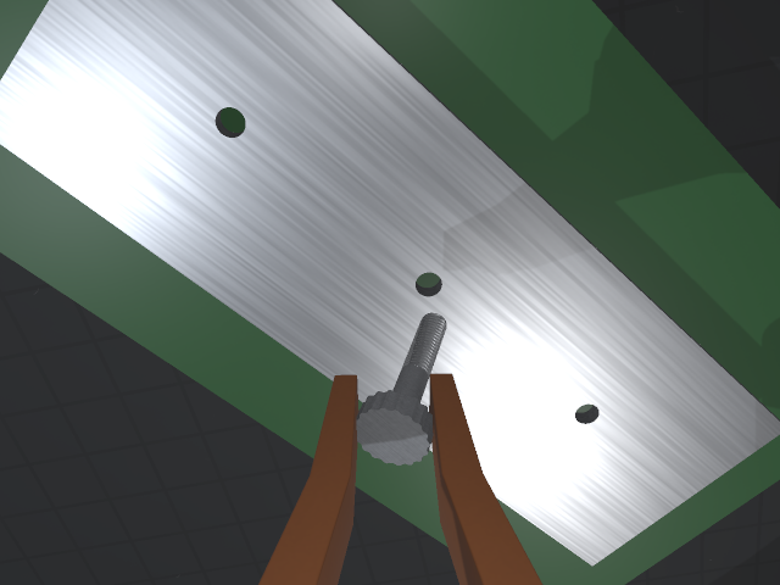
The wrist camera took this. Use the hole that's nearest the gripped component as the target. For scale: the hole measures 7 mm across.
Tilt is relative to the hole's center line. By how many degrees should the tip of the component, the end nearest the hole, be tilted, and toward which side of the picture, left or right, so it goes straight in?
18° to the left
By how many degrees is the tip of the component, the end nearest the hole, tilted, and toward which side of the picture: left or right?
18° to the right
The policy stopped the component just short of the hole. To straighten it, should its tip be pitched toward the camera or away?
Its tip should be pitched away from the camera.
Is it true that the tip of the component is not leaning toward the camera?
No
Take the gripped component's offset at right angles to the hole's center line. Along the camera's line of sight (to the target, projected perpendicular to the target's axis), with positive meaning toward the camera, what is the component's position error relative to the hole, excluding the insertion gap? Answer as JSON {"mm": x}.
{"mm": 2}
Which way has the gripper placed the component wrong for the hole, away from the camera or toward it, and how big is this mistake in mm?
Toward the camera, 2 mm.
